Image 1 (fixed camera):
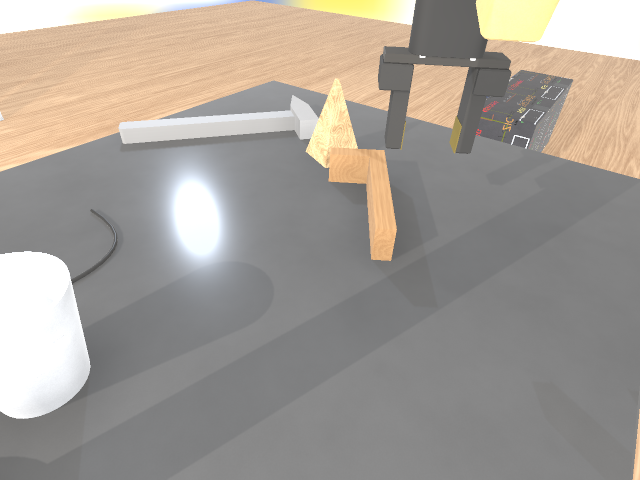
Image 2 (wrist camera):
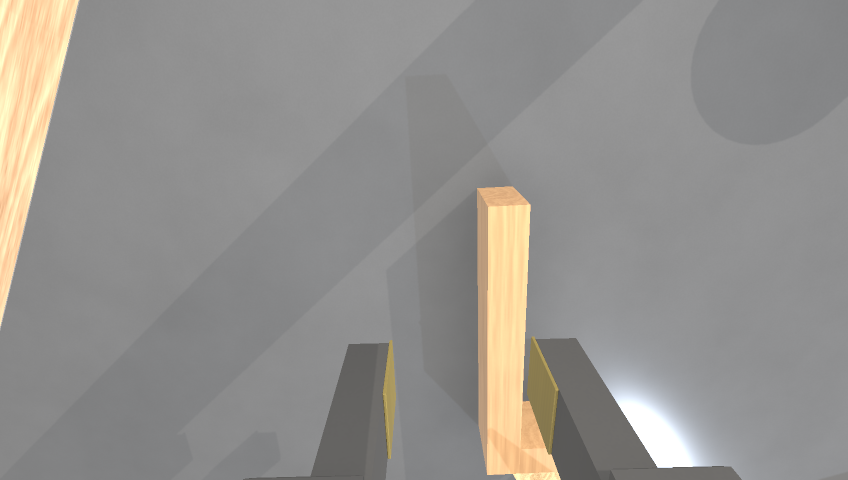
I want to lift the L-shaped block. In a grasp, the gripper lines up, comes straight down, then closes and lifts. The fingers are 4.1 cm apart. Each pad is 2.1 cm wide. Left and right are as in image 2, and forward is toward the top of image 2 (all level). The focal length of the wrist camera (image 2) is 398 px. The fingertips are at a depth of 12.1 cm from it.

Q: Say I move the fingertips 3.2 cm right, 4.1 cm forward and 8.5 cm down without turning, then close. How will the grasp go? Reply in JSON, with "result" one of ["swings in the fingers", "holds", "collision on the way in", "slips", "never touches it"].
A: {"result": "holds"}
